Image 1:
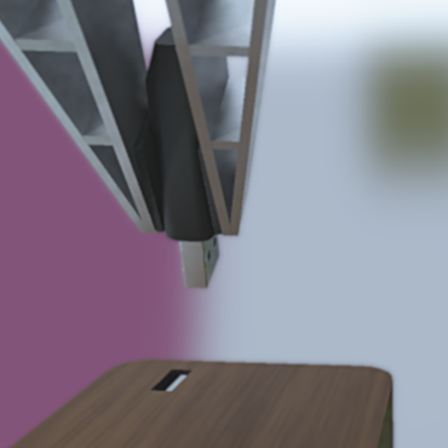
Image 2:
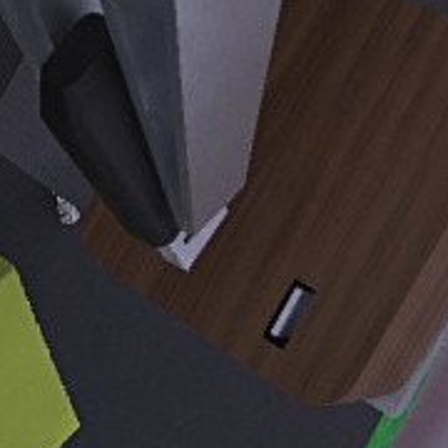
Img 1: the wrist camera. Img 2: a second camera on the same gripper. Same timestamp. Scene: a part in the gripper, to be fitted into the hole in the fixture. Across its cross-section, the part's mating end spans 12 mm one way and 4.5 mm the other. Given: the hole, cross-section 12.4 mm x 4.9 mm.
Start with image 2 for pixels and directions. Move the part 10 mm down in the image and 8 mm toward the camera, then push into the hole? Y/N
No. Swing the part's back end 21° down in the image and 2° away from the camera, pivoting on its leading end. Twist it 5° clockwise, as seen from its back end. Then make that move, and slide it straight in.
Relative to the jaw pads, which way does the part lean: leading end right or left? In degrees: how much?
0°
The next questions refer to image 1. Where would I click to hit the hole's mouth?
[171, 379]
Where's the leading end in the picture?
[203, 271]
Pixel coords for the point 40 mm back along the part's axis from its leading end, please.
[183, 83]
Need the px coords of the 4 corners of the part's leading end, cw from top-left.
[199, 254], [220, 255], [207, 289], [184, 288]
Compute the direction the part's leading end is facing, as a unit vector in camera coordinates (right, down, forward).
[-0.02, 0.86, 0.51]
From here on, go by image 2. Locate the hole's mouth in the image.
[288, 314]
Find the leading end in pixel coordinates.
[197, 235]
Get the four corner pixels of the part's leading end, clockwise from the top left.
[207, 200], [229, 210], [187, 271], [165, 259]
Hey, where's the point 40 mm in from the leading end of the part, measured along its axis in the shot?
[104, 90]
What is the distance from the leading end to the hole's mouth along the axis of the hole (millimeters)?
26 mm
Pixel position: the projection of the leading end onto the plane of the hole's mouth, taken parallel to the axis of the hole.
[259, 251]
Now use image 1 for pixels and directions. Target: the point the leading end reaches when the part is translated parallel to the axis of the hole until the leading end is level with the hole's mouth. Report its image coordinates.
[210, 393]
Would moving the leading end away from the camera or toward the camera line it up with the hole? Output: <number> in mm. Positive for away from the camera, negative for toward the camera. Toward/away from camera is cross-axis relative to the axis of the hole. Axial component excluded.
10
